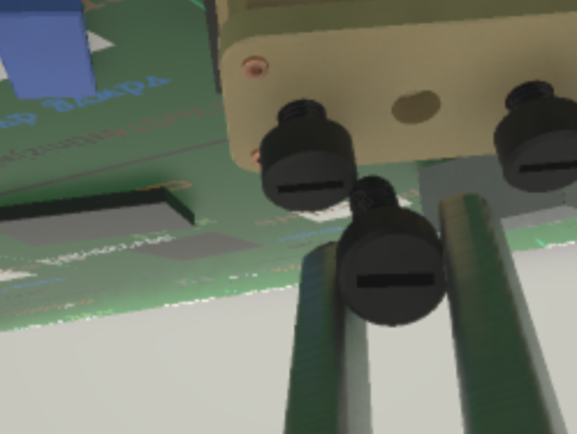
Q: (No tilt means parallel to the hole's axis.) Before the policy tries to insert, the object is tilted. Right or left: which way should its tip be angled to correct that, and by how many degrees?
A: Right, 4 degrees
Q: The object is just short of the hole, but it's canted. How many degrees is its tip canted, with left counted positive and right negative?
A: +4°
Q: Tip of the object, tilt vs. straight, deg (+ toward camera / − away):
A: -31°
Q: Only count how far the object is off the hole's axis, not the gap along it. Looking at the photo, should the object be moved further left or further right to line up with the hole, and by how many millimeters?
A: Further right, 10.1 mm
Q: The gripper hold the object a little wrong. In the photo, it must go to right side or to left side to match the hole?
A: Right side
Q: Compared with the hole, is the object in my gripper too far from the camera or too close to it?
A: It's too far from the camera.
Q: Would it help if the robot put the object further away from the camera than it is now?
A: No
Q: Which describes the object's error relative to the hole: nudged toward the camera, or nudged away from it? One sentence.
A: It's nudged away from the camera.
